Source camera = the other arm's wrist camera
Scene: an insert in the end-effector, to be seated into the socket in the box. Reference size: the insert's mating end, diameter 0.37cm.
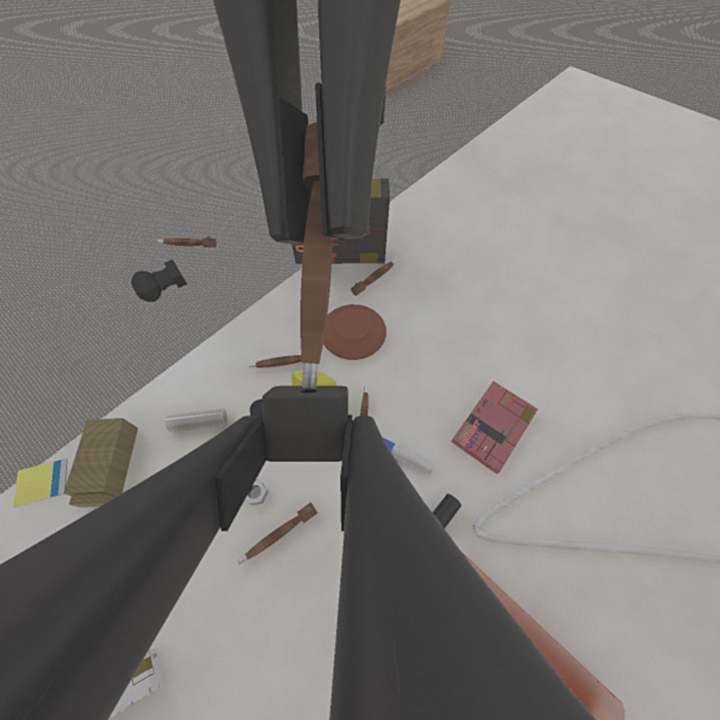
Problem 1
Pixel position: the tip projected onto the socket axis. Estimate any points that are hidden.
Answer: x=308, y=389
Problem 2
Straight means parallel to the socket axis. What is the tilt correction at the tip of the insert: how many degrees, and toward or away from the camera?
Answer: 7° away from the camera
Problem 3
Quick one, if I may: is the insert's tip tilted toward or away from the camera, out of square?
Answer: Toward
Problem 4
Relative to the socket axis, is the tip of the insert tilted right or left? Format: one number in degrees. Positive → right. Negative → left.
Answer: -5
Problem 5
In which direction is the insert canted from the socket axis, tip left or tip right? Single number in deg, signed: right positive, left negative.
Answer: -5
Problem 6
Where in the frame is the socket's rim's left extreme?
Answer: x=300, y=391
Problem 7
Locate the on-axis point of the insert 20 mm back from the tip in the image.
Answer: x=314, y=309
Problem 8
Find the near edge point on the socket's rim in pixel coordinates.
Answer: x=308, y=392
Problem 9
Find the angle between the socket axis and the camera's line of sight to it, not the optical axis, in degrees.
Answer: 78
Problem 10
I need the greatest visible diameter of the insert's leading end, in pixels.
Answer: 13
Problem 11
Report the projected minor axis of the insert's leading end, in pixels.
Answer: 1
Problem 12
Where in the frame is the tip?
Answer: x=309, y=388
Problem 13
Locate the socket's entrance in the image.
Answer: x=308, y=391
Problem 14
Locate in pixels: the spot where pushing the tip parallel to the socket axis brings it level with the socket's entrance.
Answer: x=309, y=389
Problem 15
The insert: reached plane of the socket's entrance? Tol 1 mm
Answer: yes
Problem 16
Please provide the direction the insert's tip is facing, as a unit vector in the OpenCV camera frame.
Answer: [-0.07, 1.00, 0.02]
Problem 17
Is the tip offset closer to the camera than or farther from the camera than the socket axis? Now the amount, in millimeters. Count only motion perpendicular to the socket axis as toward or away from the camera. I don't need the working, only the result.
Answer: 1.7 mm farther
